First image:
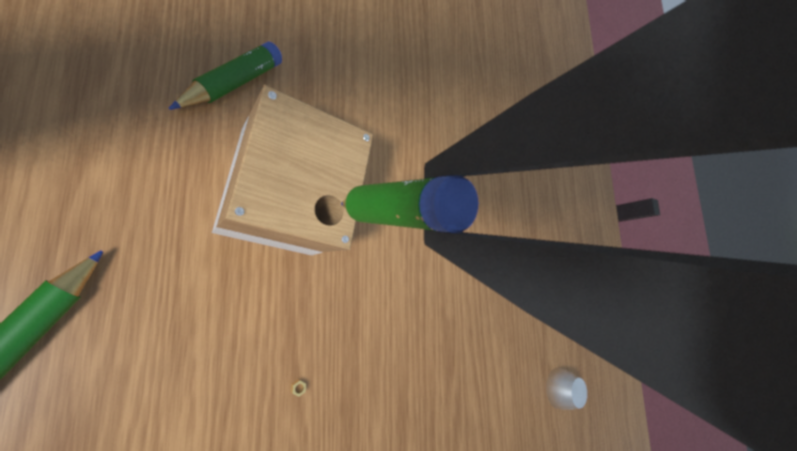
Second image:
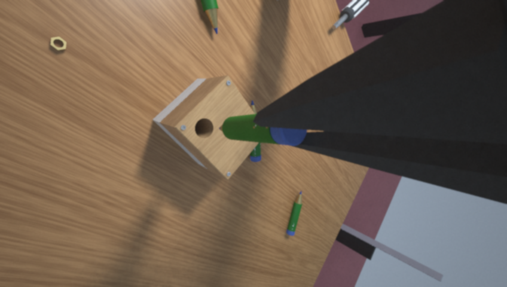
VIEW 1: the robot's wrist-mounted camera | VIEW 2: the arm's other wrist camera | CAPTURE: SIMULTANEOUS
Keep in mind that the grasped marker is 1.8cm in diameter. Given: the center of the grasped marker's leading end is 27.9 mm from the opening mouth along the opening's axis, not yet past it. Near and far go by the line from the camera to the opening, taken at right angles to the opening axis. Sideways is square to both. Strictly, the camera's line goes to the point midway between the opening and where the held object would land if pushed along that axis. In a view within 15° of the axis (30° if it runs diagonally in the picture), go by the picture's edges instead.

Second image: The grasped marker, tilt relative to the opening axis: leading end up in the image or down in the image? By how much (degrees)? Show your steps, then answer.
Leading end at [219, 128]
50 mm back along its center line: [248, 128]
If it were straight, that would be at [255, 136]
The difference has a component of 6.1 px up in the image
At about 1.46 px/mm, that's 6.1 / 1.46 = 4.2 mm
Its back end leans asin(4.2 / 50) = 5° that way, so its leading end points down in the image
=> 5° down
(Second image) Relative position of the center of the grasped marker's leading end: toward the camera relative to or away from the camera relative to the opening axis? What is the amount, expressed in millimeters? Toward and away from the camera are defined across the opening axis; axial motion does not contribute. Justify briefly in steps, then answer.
The second image: leading end at [219, 128], opening at [204, 128]
The first image: leading end at [342, 203], opening at [329, 210]
Let g be the gap along the axis, d the offset away from the second image's camera, and s the offset downward in the second image
s ≈ -3.3 mm
In the second image it looks 12.8 mm out along the axis: 0.43 g + 0.9 d + 0.02 s = 12.8
In the first image it looks -1.0 mm across the axis (down is positive): -1.0 d + 0.03 s = -1.0
Solving: g = 28.0 mm, d = 0.9 mm
=> 0.9 mm away
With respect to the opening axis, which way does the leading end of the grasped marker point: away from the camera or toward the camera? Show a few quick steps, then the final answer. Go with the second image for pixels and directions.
If it were straight, the grasped marker would be seen about 29° from end-on
It's seen about 22° from end-on
Its back end leans 29 - 22 = 7° toward the camera, so its leading end points away from the camera
=> Away
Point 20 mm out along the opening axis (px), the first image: [342, 205]
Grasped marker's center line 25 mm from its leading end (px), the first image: [361, 203]
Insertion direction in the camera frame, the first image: [-0.55, 0.10, 0.83]
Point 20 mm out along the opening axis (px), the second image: [213, 130]
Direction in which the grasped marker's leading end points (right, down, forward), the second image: [-0.51, -0.06, 0.86]
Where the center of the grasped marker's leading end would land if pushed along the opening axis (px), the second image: [206, 125]
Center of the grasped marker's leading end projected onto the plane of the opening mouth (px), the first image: [324, 210]
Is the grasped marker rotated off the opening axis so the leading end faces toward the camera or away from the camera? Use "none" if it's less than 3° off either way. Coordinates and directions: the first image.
Away
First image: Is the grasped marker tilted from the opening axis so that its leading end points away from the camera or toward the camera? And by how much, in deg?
5° away
